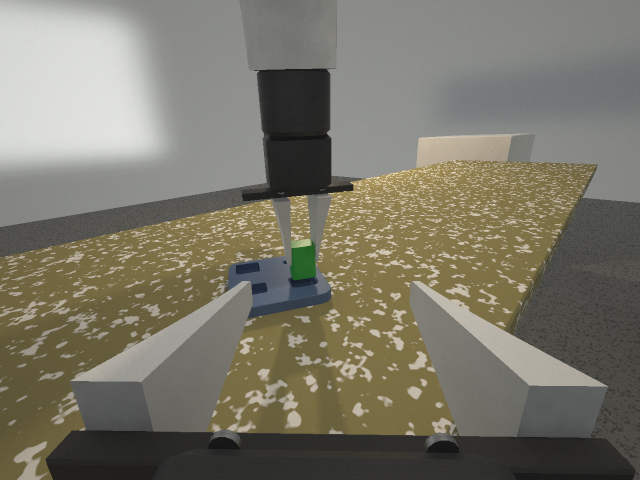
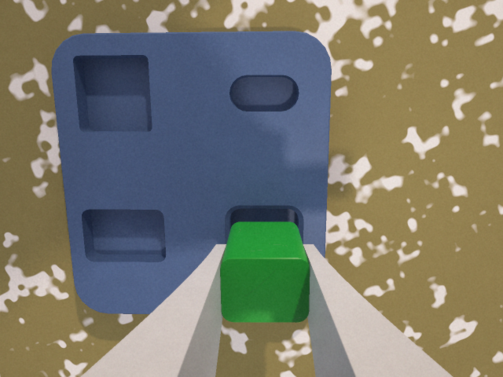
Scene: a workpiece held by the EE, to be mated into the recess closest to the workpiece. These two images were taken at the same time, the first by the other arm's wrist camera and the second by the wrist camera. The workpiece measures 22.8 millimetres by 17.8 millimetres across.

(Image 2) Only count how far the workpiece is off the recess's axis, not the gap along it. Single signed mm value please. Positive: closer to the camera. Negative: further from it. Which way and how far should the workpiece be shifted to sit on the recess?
1
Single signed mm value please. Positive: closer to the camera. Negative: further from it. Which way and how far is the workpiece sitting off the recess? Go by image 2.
-1
